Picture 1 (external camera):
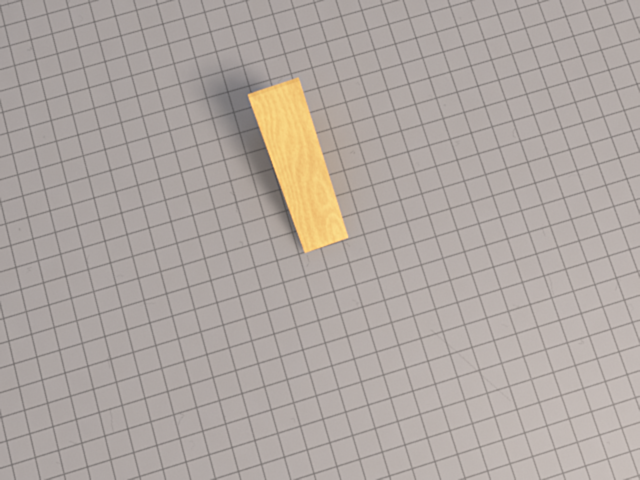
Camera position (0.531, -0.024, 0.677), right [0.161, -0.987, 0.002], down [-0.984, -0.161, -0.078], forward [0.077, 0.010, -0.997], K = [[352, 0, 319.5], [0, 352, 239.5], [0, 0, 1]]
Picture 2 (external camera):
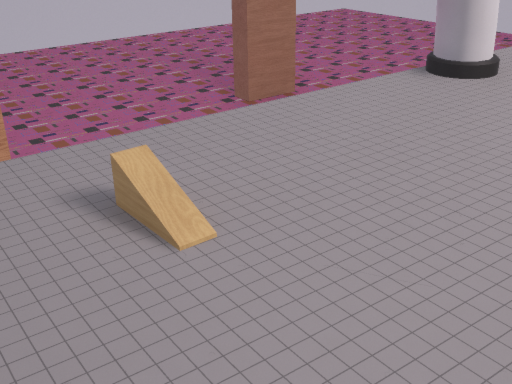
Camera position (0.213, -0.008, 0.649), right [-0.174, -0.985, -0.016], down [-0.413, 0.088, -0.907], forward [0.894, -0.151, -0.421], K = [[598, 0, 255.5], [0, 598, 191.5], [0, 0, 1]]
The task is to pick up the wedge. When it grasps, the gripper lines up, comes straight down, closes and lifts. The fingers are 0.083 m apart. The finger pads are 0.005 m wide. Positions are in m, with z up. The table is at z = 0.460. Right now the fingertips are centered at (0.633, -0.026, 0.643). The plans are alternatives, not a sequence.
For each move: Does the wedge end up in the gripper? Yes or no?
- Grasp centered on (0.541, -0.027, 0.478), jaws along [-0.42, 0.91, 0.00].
No
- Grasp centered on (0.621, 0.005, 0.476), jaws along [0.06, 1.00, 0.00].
No
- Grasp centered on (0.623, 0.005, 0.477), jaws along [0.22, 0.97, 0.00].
No
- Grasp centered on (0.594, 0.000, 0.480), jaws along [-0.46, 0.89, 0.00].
Yes
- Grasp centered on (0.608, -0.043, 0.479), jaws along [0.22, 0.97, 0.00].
No
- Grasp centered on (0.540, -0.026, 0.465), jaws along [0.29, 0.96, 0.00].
No
